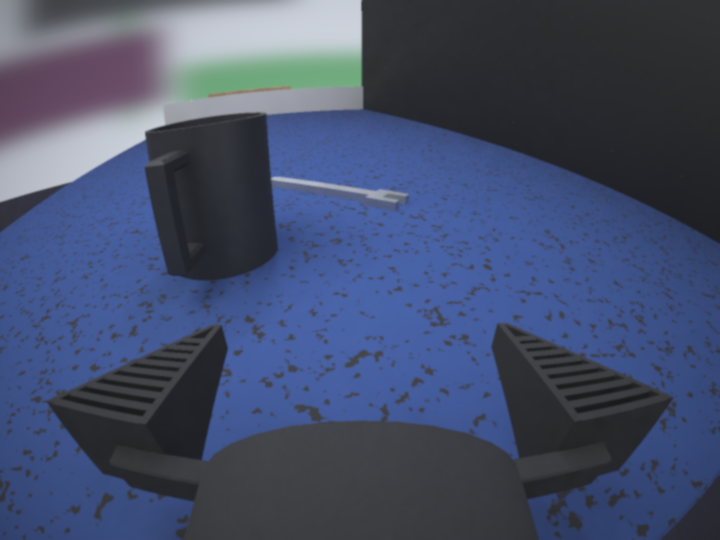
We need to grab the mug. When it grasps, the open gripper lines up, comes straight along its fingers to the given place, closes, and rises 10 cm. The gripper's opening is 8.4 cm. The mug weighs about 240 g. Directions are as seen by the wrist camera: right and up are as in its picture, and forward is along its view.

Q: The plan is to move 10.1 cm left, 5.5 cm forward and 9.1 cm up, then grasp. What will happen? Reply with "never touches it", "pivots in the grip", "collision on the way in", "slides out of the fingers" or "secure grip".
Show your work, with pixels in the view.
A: Open fingertips: (105, 146) and (238, 126)
Their height above the table: 9.4 cm
Way in: clear.
Between the pads: nothing. They close 0.6 cm to the side of it.
Answer: never touches it

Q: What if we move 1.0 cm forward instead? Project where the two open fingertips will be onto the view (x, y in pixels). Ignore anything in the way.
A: (235, 331) and (484, 330)
